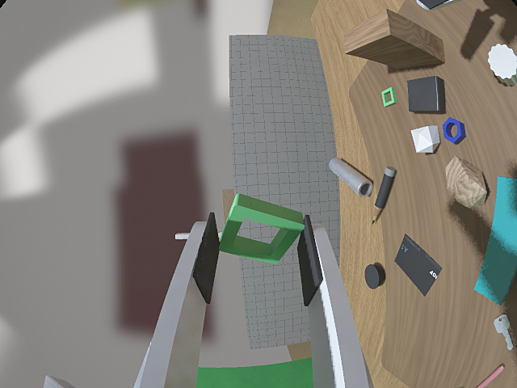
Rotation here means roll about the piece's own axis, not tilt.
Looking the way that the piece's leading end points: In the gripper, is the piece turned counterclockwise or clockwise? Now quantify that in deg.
19.6 degrees clockwise
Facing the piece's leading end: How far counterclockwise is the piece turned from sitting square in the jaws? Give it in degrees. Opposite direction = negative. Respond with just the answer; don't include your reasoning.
19.6
